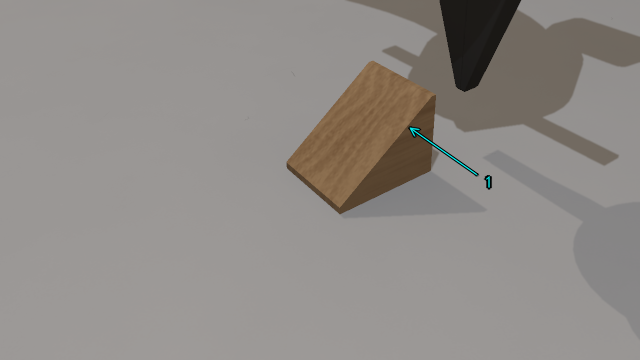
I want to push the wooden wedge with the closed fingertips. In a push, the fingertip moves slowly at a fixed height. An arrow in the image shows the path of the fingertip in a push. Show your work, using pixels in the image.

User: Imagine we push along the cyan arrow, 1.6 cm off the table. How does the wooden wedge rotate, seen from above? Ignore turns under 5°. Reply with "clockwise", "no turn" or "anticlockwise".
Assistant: Center of mass: (370, 139)
Path: (476, 174) to (410, 128)
Looking along the push, its line passes 1.3 cm right of the center of mass.
Pushing on the right turns it counterclockwise.
Answer: anticlockwise
